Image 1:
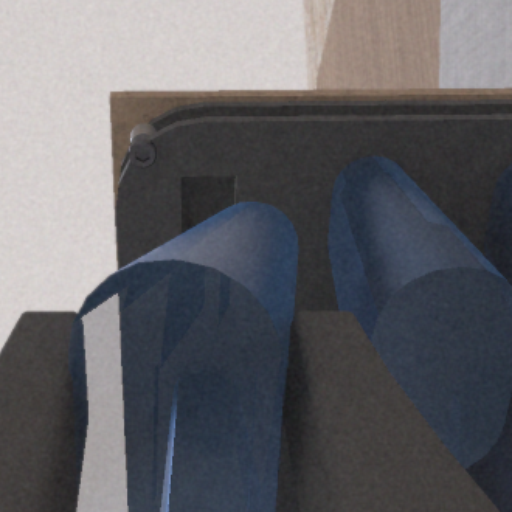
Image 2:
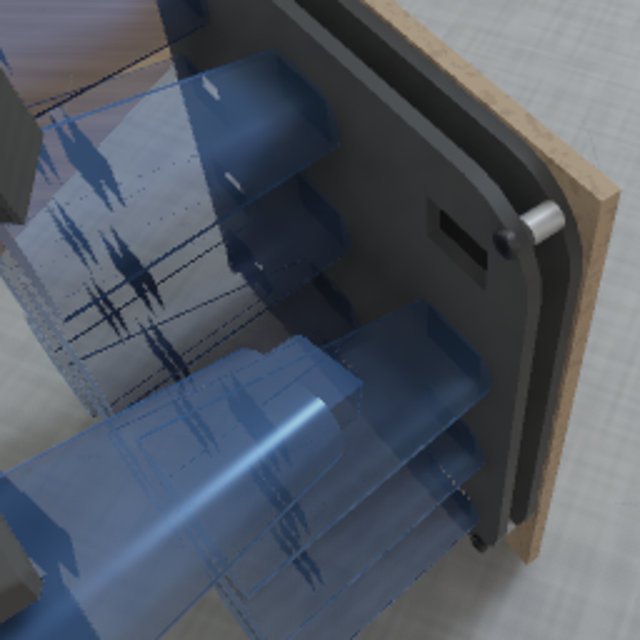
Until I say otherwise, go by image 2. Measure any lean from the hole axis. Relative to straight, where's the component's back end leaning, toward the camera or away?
It's leaning toward the camera.
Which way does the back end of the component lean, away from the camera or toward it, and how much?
Toward the camera, 16 degrees.
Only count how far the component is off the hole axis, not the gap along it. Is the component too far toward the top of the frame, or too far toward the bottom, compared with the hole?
Too far toward the bottom
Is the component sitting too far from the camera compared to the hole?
Yes
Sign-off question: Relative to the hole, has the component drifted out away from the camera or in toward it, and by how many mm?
Out away from the camera, 4 mm
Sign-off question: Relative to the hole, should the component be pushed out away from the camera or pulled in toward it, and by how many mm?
In toward the camera, 4 mm
